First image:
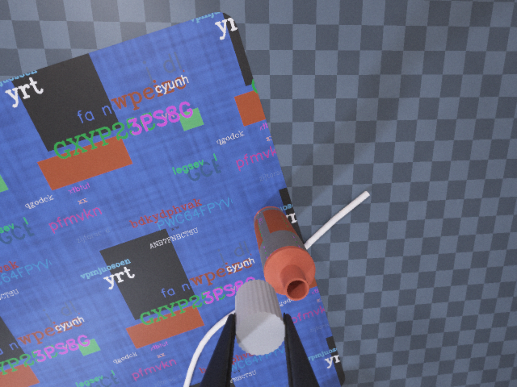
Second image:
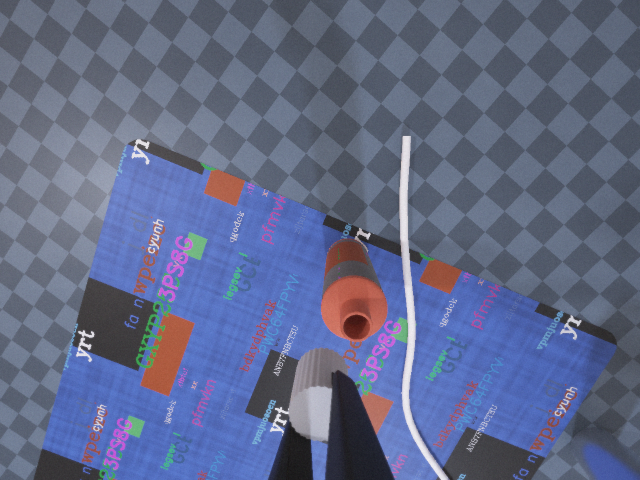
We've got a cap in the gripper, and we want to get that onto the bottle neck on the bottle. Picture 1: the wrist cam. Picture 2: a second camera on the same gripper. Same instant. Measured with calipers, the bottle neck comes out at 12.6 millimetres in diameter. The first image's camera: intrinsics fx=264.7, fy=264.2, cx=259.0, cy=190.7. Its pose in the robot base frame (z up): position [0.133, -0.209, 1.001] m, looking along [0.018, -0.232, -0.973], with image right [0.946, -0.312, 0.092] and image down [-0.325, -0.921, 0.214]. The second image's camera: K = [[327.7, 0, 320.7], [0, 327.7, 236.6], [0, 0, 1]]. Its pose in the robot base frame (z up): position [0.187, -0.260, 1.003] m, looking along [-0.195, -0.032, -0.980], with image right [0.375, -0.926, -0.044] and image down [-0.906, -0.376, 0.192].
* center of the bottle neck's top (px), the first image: x=297, y=289
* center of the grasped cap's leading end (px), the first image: x=255, y=298
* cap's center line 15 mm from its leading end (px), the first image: x=258, y=320
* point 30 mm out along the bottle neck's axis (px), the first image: x=315, y=334
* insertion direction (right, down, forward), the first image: [-0.09, -0.21, 0.97]
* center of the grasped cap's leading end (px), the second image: x=322, y=371
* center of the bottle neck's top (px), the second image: x=356, y=327
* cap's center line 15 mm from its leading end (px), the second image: x=320, y=397
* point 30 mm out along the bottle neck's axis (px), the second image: x=363, y=374
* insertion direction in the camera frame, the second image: [0.04, -0.19, 0.98]
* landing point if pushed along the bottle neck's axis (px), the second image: x=322, y=364
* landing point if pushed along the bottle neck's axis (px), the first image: x=255, y=292

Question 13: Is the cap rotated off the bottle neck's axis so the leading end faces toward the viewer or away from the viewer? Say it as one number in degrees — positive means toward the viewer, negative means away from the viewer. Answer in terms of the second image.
0

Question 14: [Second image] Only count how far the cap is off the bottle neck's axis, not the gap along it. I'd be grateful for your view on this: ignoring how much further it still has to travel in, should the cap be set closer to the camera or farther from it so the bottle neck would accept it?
closer

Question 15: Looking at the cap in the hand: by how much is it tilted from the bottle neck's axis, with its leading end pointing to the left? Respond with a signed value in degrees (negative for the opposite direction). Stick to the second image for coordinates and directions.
0

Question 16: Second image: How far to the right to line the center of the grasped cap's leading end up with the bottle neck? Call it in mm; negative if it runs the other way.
13.4

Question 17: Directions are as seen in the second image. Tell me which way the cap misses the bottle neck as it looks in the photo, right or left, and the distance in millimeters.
Left, 13.4 millimeters
